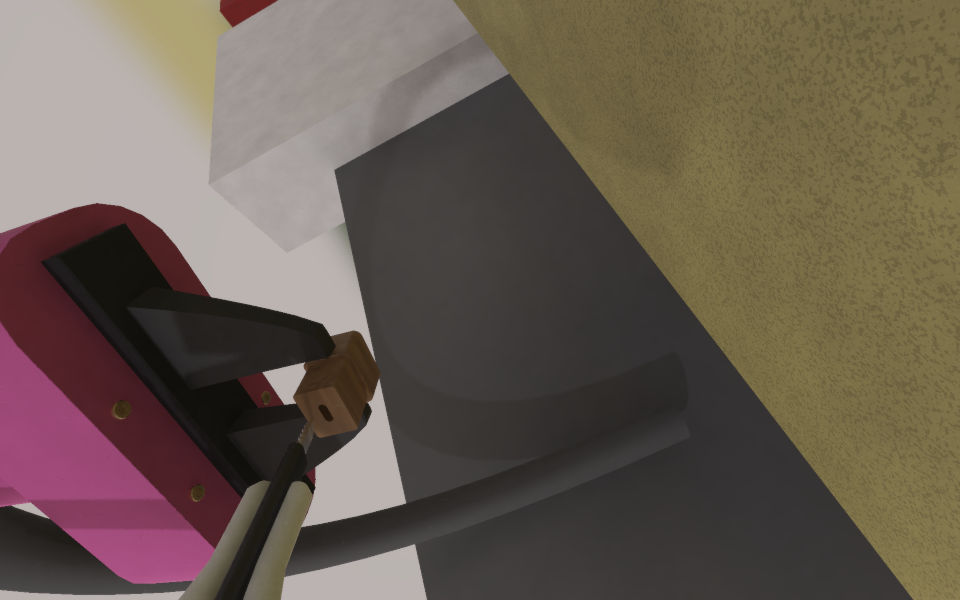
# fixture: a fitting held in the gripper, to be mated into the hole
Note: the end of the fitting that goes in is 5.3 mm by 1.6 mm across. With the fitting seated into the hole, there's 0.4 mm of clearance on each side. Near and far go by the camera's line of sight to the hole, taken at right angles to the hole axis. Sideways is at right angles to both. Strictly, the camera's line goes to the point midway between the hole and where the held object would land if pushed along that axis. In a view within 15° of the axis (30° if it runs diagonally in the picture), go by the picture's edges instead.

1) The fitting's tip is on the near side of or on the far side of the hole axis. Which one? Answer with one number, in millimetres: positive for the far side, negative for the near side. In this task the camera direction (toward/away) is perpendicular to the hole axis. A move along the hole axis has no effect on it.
4.6
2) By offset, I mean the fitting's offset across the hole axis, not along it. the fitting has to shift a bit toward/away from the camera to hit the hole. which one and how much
toward, 4.6 mm
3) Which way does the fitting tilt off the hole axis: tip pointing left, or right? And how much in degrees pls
0.0°
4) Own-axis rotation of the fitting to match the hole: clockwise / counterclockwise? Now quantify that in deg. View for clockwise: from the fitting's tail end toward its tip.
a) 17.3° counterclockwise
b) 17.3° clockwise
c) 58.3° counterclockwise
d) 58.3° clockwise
a
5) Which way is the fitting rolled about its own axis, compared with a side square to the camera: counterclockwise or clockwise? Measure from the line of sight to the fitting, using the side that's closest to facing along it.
counterclockwise
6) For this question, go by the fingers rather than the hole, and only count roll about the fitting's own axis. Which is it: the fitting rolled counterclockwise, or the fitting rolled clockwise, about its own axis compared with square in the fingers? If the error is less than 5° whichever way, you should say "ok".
ok
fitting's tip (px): (312, 422)
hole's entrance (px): (325, 413)
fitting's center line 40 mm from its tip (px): (245, 573)
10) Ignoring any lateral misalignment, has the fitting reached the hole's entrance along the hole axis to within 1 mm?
yes
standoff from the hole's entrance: 0.2 mm
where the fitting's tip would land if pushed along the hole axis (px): (312, 421)
